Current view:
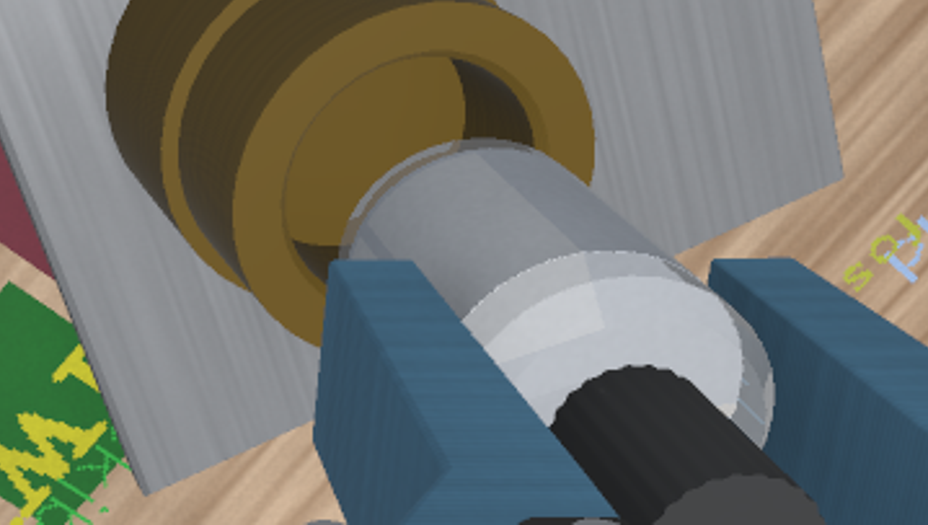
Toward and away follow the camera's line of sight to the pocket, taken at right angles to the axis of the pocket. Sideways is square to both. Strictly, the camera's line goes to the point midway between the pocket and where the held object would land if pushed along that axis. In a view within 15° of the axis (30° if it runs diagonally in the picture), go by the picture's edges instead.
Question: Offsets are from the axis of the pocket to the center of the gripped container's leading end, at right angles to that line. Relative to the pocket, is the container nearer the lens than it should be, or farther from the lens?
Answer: Nearer
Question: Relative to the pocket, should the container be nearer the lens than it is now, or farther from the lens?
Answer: Farther
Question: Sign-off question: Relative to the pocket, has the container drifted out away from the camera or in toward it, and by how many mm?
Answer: In toward the camera, 1 mm
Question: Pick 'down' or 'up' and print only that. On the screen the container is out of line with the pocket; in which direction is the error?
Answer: down
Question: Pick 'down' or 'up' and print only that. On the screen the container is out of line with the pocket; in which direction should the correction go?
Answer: up
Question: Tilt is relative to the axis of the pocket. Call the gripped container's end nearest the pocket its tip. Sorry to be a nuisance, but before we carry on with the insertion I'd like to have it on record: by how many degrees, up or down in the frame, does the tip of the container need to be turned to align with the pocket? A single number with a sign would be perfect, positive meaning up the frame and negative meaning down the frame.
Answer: -5.5°
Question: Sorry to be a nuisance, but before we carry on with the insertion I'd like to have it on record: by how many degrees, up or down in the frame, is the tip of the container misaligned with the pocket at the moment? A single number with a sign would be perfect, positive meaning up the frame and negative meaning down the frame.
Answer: +5.5°
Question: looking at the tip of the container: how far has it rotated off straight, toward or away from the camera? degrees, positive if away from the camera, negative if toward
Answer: +6.7°
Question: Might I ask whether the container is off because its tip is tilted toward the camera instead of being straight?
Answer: No
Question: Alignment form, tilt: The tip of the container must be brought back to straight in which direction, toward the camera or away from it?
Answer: The tip must be brought back 6.7° toward the camera.
